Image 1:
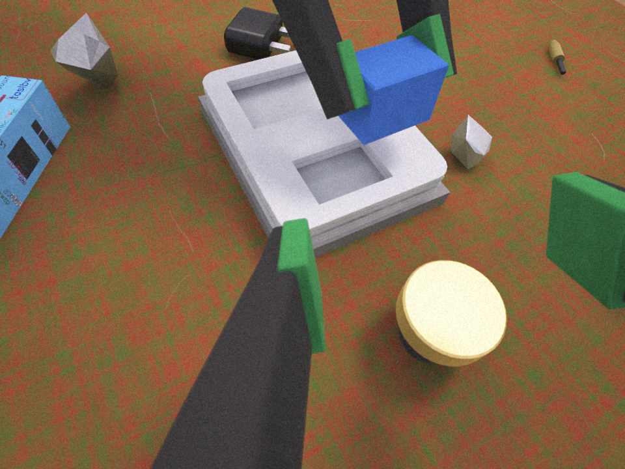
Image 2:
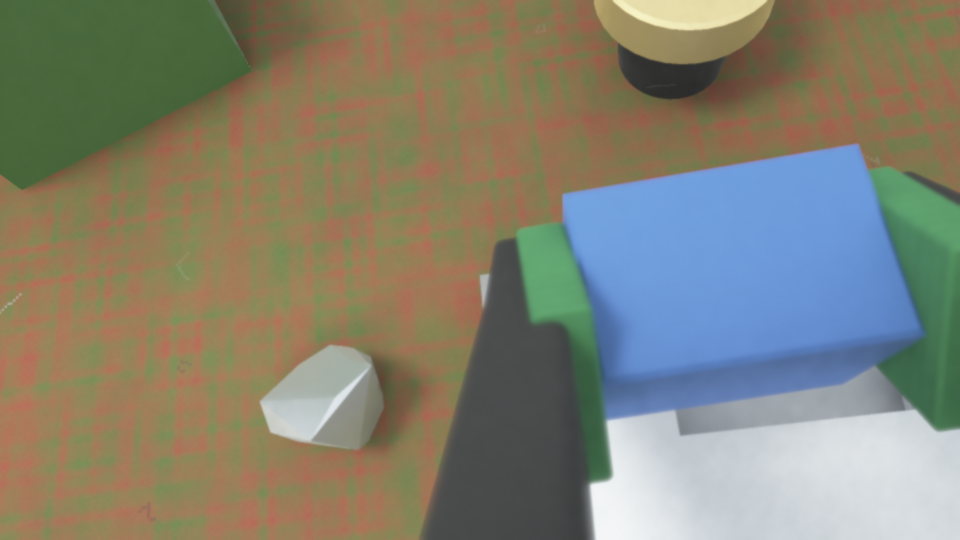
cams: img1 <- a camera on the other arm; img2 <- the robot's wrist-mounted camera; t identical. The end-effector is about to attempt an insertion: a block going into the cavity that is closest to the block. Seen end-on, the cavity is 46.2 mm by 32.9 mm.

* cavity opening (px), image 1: (342, 168)
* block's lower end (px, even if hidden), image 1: (381, 117)
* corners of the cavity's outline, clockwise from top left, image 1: (291, 161), (362, 137), (393, 176), (319, 204)
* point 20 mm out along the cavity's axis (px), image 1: (347, 142)
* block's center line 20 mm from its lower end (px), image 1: (389, 83)
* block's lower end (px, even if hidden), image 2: (696, 325)
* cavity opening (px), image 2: (780, 340)
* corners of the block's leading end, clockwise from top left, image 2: (569, 273), (790, 237), (834, 381), (596, 418)
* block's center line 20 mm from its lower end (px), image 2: (718, 287)
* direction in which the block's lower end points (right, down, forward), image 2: [0.11, 0.34, 0.93]
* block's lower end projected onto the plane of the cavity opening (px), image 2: (676, 366)
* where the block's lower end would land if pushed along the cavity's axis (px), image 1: (372, 154)
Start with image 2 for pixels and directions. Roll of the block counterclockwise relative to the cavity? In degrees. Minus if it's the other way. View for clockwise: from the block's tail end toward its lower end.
2
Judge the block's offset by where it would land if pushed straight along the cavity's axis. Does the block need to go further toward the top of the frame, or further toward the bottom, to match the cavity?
Further toward the top
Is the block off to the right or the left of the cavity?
It's off to the left.
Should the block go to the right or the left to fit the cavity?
It should go to the right.
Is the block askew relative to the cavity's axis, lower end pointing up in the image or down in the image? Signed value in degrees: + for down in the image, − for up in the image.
-2
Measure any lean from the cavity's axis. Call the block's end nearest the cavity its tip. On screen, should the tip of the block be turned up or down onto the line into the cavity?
down
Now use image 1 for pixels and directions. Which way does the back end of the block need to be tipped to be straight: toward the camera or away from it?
The back end needs to be tipped toward the camera.
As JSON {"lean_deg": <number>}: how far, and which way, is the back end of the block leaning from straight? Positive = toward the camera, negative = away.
{"lean_deg": -2}
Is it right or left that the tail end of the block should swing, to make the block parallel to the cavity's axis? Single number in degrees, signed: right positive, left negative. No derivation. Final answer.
1
